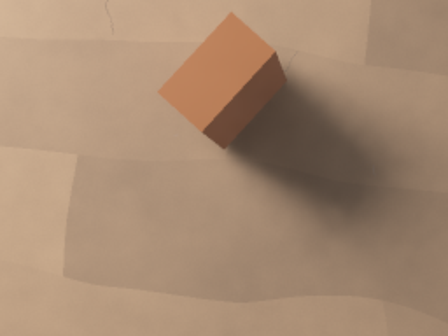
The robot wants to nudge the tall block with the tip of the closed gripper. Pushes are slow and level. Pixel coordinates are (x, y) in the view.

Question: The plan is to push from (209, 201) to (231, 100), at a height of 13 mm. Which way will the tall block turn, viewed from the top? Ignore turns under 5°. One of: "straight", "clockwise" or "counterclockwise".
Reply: straight
